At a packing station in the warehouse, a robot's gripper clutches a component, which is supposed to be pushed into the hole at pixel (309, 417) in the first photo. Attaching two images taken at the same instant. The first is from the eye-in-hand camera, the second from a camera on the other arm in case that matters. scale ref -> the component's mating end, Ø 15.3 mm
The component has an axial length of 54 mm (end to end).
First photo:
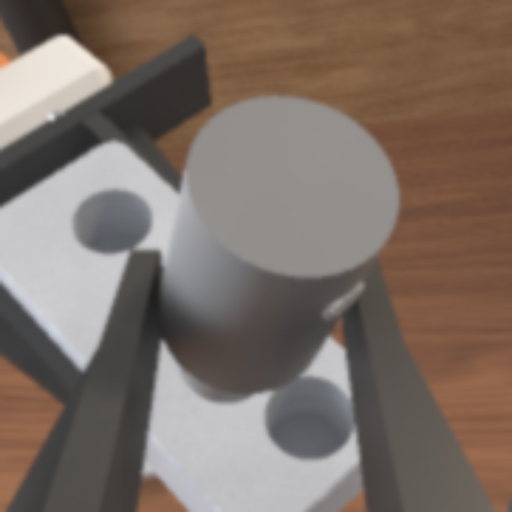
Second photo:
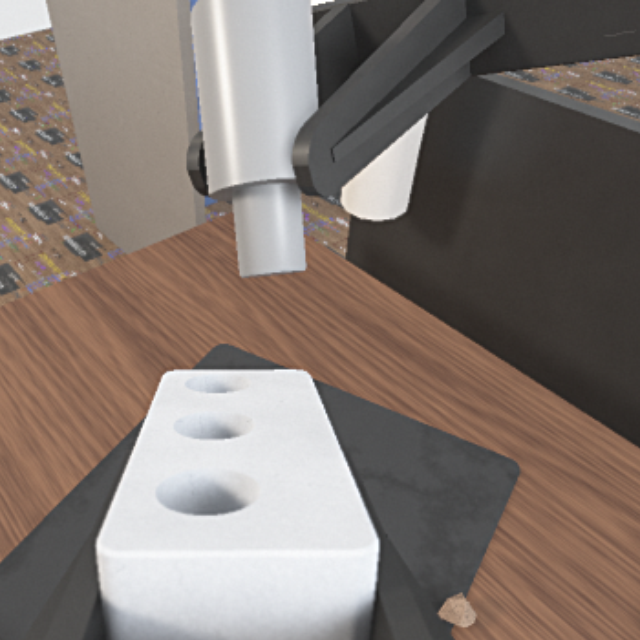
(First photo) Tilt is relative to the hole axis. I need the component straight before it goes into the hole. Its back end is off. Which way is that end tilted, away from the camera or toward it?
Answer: Toward the camera.

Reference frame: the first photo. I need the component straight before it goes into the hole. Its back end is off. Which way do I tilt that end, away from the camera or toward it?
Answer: Away from the camera.

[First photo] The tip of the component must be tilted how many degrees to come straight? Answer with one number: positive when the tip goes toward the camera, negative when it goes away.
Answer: +3°

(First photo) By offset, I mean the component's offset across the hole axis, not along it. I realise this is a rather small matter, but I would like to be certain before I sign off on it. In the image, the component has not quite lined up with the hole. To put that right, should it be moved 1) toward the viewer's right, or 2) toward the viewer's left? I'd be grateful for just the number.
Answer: 1

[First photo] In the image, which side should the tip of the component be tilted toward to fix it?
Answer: Right

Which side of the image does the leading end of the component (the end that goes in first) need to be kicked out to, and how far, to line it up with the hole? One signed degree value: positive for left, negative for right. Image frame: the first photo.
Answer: -10°

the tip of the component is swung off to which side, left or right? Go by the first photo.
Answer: left

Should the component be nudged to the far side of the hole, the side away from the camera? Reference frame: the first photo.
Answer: Yes
